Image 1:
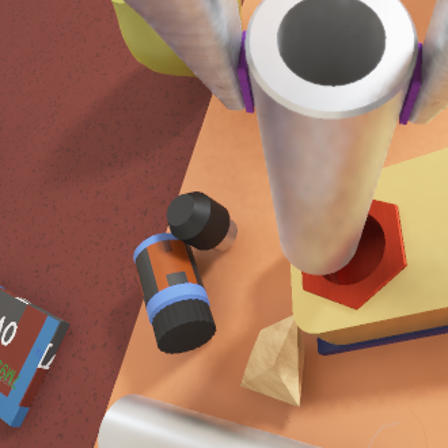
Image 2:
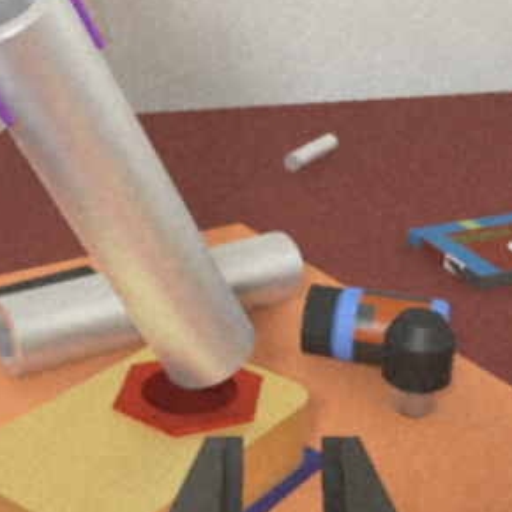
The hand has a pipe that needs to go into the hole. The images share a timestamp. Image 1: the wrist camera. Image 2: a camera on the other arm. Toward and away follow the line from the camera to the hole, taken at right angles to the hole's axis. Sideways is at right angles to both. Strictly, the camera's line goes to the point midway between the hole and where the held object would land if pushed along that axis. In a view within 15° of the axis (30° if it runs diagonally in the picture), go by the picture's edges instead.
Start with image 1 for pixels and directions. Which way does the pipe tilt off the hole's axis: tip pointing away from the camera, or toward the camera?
away

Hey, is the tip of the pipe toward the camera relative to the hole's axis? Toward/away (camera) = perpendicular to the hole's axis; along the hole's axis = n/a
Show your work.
Image 1: tip at [319, 236], hole at [348, 247]
Image 2: tip at [210, 350], hole at [189, 389]
Let g be the gap along the axis, d the offset away from image 1's camera, and s the offset downward in image 1
s ≈ 3.7 mm
In image 1 it looks 11.5 mm out along the axis: 0.53 g + 0.85 d - 0.01 s = 11.5
In image 2 it looks 12.0 mm out along the axis: 0.86 g + 0.02 d + 0.51 s = 12.0
Solving: g = 11.6 mm, d = 6.3 mm
Answer: no
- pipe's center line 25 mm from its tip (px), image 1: [320, 216]
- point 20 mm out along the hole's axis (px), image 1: [326, 229]
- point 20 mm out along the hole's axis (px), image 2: [190, 332]
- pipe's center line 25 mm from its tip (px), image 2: [177, 295]
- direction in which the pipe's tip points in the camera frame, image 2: [0.36, 0.72, 0.60]
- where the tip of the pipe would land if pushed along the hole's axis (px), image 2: [209, 382]
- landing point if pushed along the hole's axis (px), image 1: [332, 246]

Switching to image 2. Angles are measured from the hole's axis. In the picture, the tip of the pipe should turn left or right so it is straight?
left
